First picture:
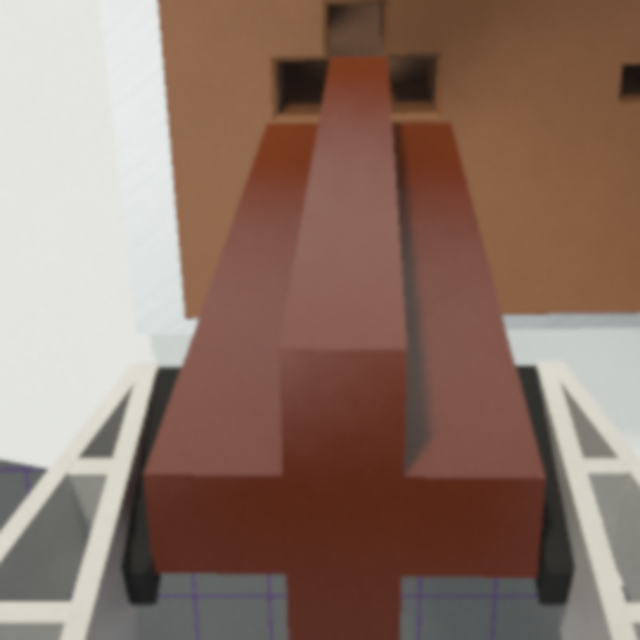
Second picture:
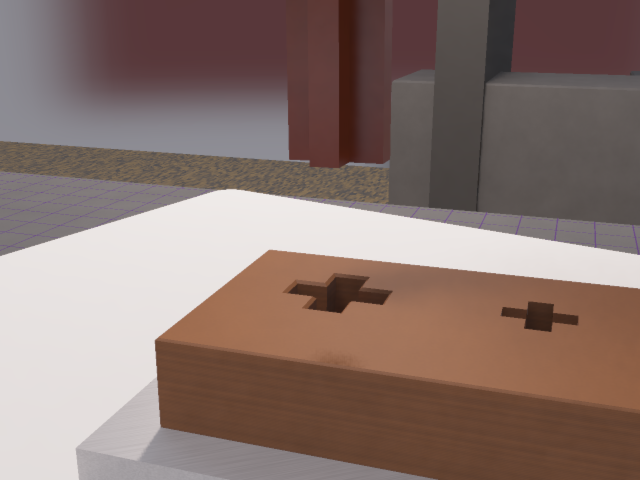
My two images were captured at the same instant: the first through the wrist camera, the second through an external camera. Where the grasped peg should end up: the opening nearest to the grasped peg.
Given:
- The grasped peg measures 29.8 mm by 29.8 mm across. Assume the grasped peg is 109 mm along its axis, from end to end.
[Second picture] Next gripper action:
It's lined up and straight, so push it straight in.
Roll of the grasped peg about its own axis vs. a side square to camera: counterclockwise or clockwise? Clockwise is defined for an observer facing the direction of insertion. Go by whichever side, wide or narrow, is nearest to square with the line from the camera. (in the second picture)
Clockwise
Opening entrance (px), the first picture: [356, 88]
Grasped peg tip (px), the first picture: [358, 150]
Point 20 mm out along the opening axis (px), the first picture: [357, 114]
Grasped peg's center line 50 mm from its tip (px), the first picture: [354, 256]
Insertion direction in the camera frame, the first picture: [0.01, -0.46, 0.89]
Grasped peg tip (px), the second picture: [339, 159]
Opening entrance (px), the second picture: [337, 291]
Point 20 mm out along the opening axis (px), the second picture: [338, 232]
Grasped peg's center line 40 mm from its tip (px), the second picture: [339, 24]
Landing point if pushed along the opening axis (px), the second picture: [338, 291]
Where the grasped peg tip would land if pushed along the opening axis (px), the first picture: [356, 86]
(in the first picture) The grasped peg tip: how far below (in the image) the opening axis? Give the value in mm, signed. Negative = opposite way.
0
